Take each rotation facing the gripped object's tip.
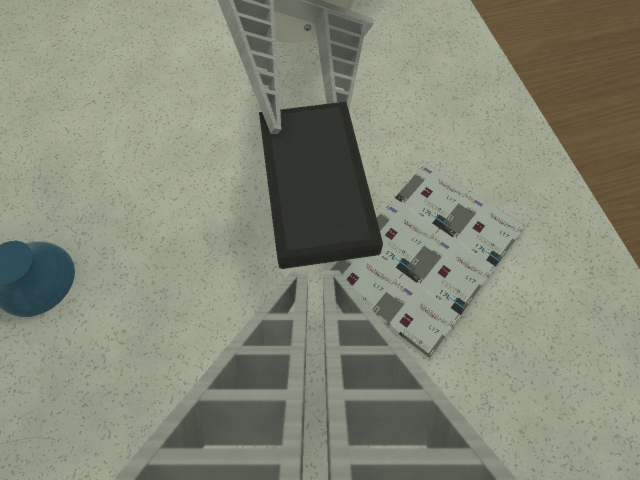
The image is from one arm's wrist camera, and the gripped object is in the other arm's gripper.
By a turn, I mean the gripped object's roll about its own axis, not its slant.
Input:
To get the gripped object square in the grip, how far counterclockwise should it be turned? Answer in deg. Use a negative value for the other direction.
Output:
-26

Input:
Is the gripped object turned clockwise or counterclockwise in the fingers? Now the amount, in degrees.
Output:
Counterclockwise, 26°

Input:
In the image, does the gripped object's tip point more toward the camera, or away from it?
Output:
Toward
